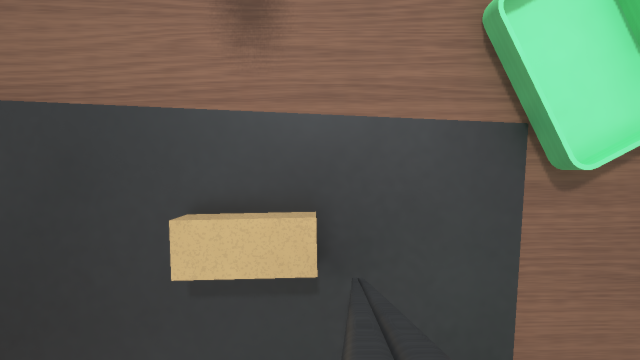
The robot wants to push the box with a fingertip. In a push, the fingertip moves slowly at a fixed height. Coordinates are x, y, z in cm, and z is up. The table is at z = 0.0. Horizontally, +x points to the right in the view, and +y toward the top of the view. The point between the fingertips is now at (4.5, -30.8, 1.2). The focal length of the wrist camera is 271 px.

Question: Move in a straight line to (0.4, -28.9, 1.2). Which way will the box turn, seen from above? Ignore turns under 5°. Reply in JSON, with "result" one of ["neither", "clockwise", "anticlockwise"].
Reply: {"result": "neither"}

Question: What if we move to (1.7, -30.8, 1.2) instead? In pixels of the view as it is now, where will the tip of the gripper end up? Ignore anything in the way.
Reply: (310, 284)

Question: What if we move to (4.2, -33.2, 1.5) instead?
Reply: (352, 325)

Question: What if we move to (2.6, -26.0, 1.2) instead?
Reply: (326, 206)
